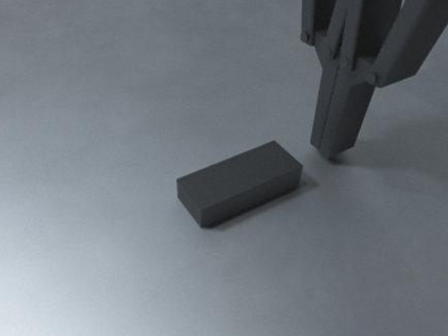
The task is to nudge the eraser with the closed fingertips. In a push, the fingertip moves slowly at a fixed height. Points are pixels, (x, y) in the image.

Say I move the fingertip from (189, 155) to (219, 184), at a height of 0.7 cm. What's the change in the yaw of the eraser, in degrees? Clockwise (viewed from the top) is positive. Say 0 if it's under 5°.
-14
